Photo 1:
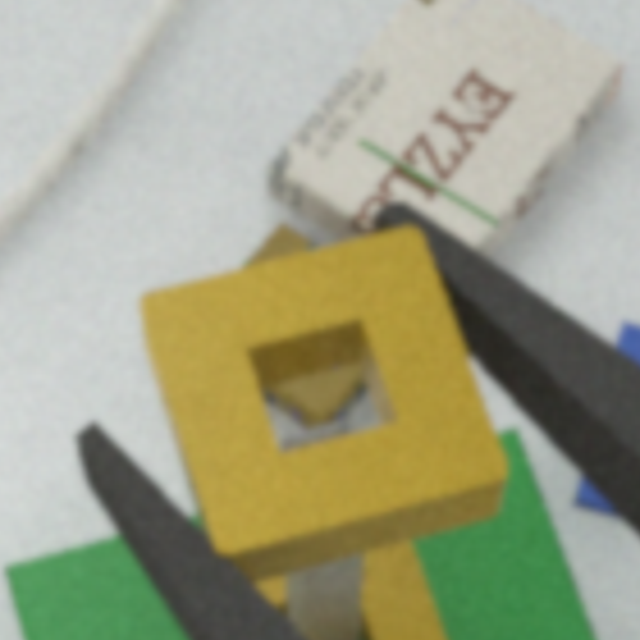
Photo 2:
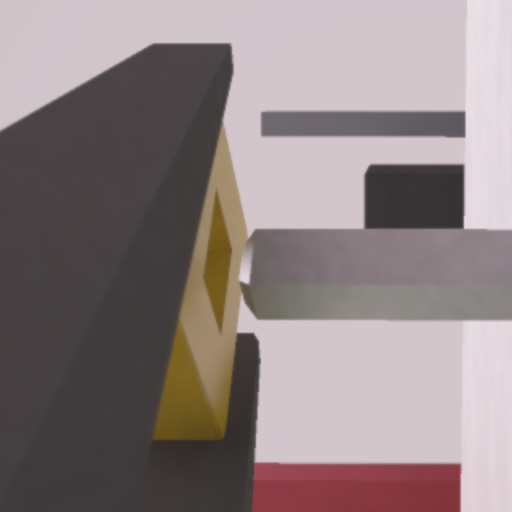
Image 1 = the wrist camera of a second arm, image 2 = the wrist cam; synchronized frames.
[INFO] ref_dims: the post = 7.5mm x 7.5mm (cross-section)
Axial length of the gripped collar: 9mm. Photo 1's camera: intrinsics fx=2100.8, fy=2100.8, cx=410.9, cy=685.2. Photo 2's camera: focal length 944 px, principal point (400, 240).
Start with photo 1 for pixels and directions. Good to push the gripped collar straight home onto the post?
Yes. It's lined up and straight, so slide it straight on.
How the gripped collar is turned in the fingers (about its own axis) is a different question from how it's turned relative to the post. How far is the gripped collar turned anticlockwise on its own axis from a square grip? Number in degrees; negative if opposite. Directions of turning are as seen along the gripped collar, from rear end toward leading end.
-24
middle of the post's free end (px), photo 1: (324, 452)
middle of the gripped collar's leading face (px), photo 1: (320, 426)
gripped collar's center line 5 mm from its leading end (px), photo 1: (321, 404)
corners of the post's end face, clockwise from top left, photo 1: (297, 439), (338, 428), (351, 465), (310, 477)
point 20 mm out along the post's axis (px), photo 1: (325, 361)
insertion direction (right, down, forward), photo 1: [-0.04, 0.35, 0.94]
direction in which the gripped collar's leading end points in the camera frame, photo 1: [-0.05, 0.34, 0.94]
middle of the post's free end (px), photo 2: (243, 274)
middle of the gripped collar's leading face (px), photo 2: (218, 263)
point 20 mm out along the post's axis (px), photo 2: (69, 274)
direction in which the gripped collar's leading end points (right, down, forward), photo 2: [1.00, 0.00, 0.00]
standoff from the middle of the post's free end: 3.1 mm
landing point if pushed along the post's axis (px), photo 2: (245, 263)
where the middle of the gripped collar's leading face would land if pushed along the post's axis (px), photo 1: (320, 440)
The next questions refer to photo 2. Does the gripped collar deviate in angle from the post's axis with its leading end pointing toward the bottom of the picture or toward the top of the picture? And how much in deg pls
0°
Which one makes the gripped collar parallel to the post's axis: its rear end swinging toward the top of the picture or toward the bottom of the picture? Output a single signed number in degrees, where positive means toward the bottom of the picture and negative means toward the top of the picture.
0
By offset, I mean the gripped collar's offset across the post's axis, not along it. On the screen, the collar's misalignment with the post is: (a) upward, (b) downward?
(a) upward
